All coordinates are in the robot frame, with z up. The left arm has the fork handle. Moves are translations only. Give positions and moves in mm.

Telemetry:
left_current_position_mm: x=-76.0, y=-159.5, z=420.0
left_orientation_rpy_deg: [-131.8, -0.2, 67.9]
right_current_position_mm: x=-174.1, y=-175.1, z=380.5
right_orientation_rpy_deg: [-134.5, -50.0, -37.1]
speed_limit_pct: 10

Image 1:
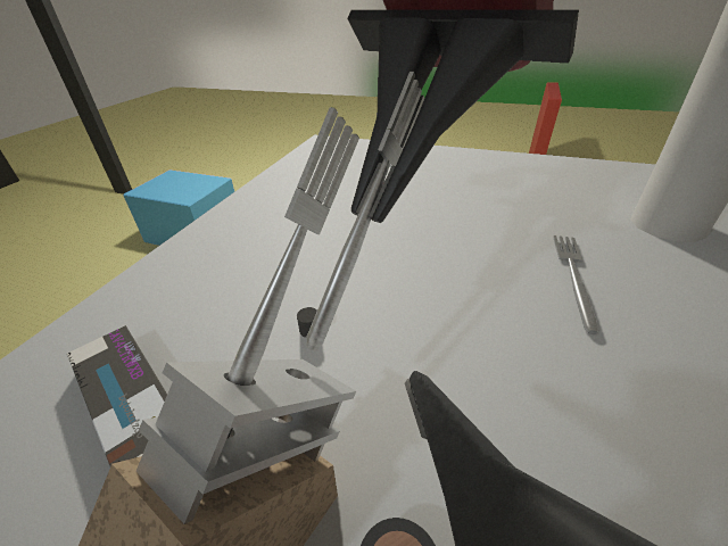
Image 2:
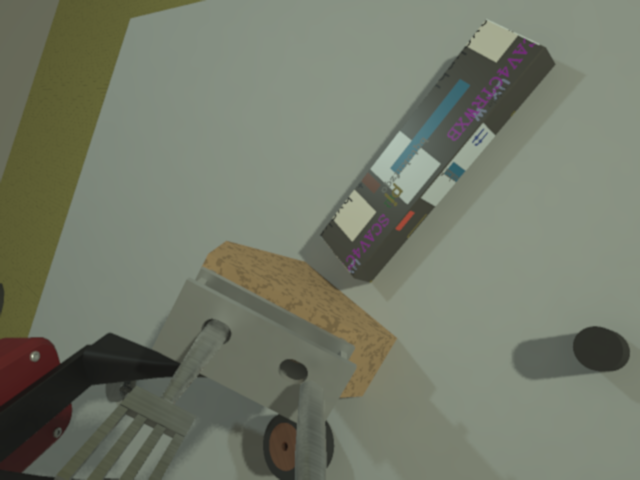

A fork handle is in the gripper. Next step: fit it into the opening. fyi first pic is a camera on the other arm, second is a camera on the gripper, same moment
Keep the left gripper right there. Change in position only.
x=0.0, y=0.0, z=0.0
